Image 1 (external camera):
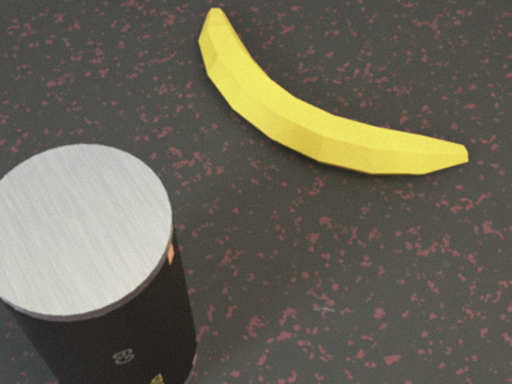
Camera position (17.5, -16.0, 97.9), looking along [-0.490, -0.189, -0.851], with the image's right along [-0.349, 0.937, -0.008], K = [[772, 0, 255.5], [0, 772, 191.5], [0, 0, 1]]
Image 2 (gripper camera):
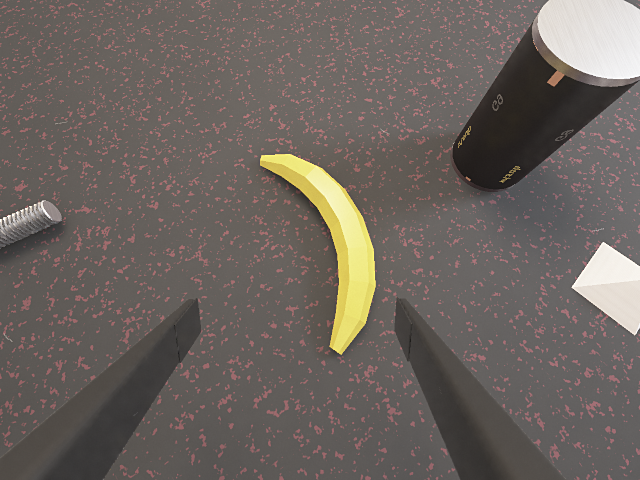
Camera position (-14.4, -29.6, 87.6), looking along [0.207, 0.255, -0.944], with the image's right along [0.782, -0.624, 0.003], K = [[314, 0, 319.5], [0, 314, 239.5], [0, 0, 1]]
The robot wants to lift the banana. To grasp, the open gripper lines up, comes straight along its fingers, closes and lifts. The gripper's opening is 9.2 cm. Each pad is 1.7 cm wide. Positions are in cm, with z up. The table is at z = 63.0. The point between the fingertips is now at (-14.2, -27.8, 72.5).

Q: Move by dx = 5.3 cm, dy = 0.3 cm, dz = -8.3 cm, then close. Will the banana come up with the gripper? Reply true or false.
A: true
